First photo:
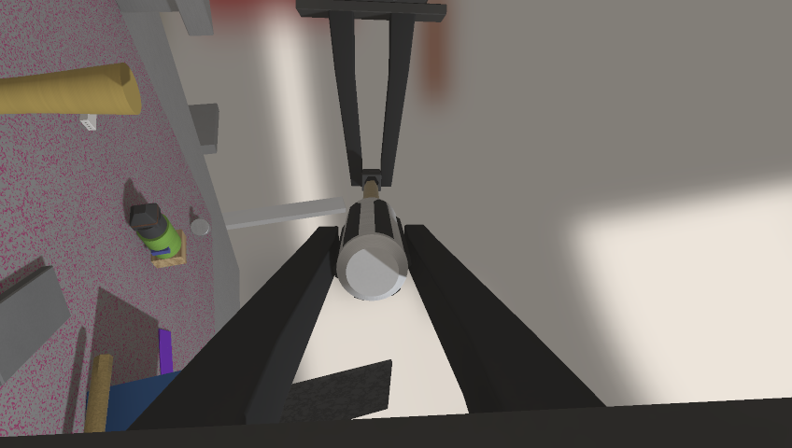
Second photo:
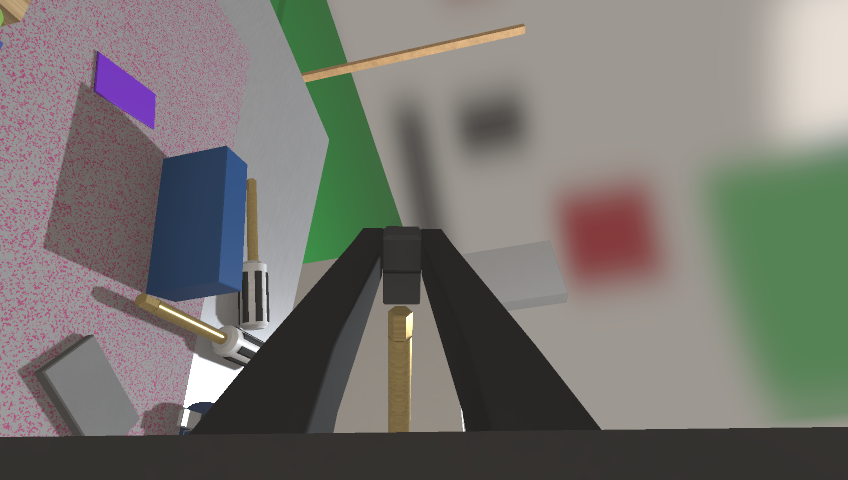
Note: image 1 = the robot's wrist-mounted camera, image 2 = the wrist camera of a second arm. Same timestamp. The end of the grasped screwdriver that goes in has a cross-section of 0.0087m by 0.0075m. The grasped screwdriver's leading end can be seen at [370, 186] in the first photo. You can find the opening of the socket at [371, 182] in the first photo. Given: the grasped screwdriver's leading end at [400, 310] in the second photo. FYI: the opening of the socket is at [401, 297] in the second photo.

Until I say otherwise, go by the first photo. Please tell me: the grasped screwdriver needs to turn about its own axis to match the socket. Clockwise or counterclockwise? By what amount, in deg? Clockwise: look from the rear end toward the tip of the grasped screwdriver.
2° clockwise
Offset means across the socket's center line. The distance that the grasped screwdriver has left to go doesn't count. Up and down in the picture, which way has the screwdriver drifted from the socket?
Down
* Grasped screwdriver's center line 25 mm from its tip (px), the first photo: [371, 195]
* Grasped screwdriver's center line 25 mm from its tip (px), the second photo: [399, 369]
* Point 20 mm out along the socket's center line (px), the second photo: [401, 346]
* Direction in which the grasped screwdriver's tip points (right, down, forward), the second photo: [0.03, -0.94, -0.35]
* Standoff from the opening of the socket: 5.9 mm
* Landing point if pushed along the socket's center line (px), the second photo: [400, 295]
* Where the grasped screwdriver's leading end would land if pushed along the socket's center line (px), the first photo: [370, 184]
